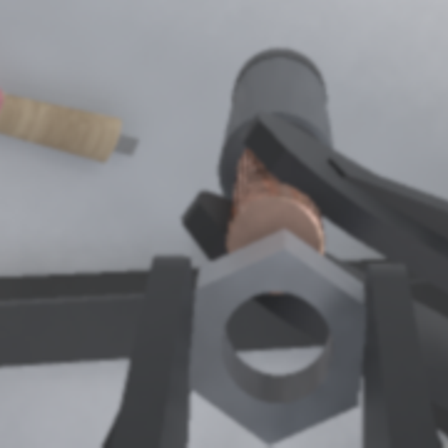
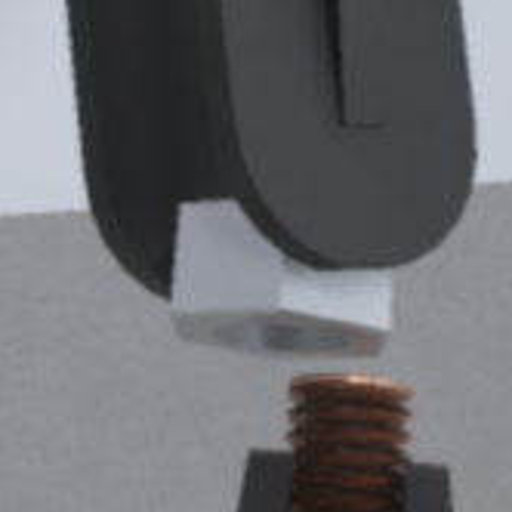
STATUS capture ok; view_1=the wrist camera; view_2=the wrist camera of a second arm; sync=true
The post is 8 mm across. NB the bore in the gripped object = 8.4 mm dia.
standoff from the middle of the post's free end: 1.8 mm
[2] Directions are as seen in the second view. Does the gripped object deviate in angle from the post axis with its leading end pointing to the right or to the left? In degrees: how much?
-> 0°
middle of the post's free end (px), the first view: (275, 244)
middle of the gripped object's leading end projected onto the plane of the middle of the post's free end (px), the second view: (277, 368)
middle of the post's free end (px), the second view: (350, 384)
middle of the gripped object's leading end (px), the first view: (277, 321)
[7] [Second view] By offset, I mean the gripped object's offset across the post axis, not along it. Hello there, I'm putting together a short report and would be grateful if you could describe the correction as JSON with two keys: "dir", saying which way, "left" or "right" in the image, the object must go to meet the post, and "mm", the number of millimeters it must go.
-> {"dir": "right", "mm": 4.5}
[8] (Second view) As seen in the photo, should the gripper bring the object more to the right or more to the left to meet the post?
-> It should bring it more to the right.
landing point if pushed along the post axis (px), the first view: (277, 314)
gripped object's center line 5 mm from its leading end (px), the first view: (277, 340)
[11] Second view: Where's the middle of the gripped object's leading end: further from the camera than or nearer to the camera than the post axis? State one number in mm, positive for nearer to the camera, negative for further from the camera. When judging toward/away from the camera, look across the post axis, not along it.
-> 3.3
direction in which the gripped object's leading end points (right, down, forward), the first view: [0.09, 0.02, 1.00]
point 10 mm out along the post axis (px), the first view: (274, 277)
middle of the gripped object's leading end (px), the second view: (279, 338)
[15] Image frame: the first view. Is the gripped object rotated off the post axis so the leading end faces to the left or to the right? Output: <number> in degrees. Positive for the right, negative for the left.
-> 0
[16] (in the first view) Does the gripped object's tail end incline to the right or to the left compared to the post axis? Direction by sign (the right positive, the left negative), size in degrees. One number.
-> 0
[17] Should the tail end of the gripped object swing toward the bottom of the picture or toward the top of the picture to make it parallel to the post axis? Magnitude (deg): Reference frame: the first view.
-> 0°
